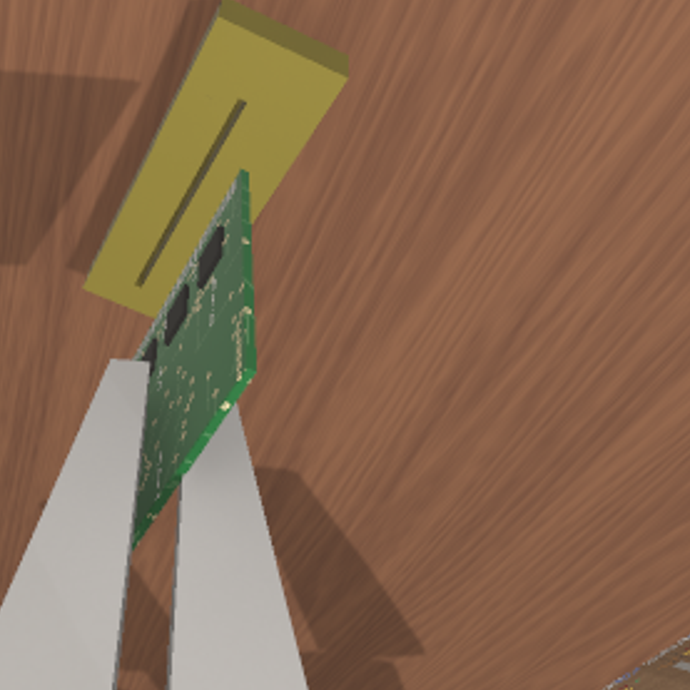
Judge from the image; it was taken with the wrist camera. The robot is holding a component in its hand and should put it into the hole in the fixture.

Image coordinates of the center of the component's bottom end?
(174, 292)
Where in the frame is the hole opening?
(184, 203)
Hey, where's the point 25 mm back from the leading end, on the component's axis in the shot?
(166, 378)
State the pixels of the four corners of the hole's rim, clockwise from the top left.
(237, 100), (245, 104), (142, 286), (135, 283)
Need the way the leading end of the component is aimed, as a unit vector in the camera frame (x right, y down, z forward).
[0.05, -0.56, 0.83]
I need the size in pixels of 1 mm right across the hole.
4.4
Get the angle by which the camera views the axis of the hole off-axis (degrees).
39
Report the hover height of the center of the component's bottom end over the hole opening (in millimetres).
31.7
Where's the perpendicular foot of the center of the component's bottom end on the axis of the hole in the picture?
(159, 301)
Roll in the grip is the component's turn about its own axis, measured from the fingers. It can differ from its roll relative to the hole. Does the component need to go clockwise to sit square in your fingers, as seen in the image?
No
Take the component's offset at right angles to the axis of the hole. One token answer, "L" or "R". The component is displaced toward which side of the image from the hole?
R
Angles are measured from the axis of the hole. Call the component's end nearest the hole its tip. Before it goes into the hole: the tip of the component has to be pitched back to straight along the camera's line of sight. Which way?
Toward the lens
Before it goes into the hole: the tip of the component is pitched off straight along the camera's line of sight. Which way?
Away from the lens
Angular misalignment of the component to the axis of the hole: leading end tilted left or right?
Left
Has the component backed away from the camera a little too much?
No
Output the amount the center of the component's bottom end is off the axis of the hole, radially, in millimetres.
4.2
